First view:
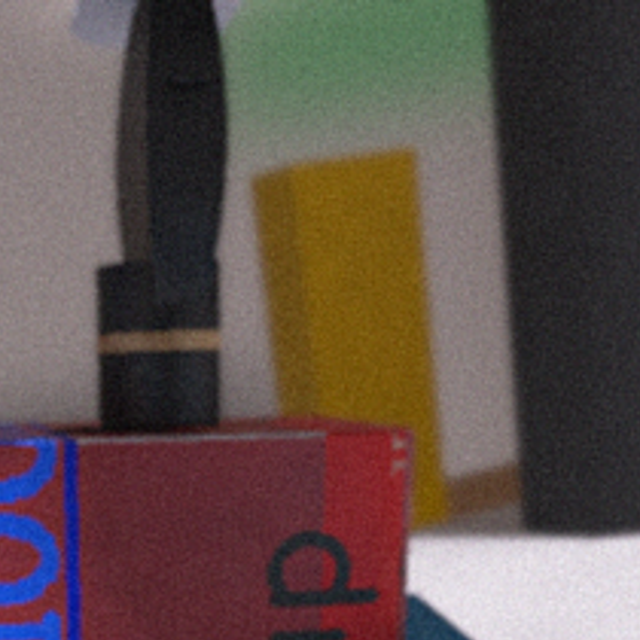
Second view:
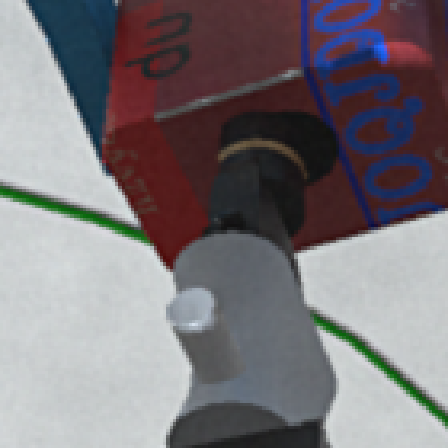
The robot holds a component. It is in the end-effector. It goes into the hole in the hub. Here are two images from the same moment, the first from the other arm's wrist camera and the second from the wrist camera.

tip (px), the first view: x=169, y=426
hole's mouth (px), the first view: x=121, y=430
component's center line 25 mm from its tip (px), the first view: x=165, y=41
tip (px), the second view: x=257, y=146
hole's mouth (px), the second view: x=290, y=150
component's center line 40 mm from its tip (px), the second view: x=259, y=429
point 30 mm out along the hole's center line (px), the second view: x=291, y=346
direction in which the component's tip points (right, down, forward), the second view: [-0.01, -0.78, 0.62]
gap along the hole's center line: 0.3 mm
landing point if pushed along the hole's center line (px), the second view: x=257, y=144
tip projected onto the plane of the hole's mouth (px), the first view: x=169, y=430
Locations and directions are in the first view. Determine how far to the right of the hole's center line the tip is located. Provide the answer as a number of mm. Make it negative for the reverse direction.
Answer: 3.4
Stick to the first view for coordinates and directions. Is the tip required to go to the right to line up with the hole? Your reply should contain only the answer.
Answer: no
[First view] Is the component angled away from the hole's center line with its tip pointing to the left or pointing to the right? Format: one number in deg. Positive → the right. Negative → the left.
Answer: 0
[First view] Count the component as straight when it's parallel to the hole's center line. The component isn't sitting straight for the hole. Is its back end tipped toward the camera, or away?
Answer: Away
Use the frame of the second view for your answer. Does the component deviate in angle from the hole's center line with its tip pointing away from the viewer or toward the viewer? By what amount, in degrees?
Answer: toward, 2°
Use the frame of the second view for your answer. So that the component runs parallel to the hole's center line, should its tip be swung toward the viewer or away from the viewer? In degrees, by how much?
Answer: away, 2°
